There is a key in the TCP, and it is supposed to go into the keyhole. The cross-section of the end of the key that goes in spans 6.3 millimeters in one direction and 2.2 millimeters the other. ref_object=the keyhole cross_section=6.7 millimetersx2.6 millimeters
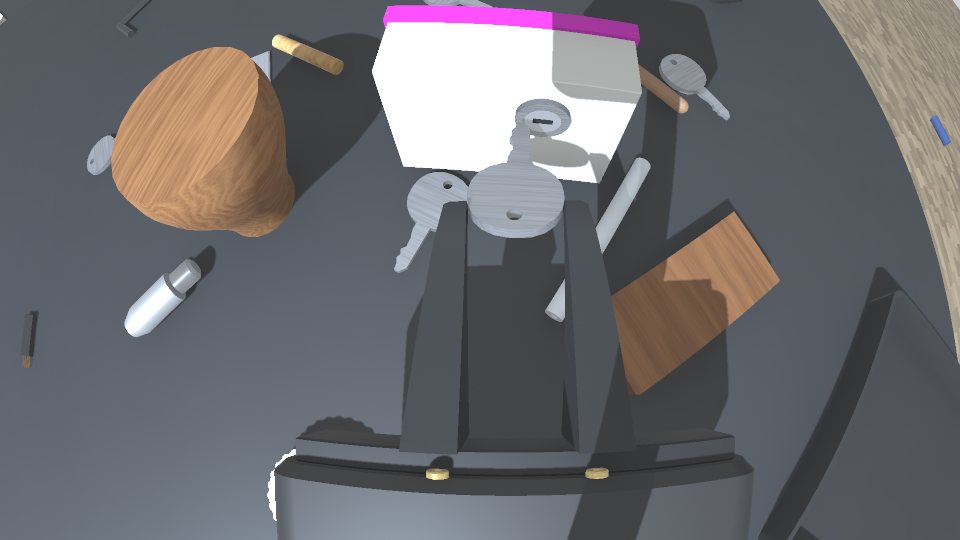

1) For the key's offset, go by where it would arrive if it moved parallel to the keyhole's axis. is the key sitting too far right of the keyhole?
no
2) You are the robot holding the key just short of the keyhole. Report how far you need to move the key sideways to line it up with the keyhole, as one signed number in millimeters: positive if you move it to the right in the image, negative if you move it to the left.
+7.2 mm
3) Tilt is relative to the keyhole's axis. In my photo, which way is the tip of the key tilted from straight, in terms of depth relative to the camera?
Away from the camera
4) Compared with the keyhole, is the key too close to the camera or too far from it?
Too close
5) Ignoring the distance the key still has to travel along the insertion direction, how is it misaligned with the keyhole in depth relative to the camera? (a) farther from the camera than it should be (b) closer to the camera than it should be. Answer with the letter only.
b
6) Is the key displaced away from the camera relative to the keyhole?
No
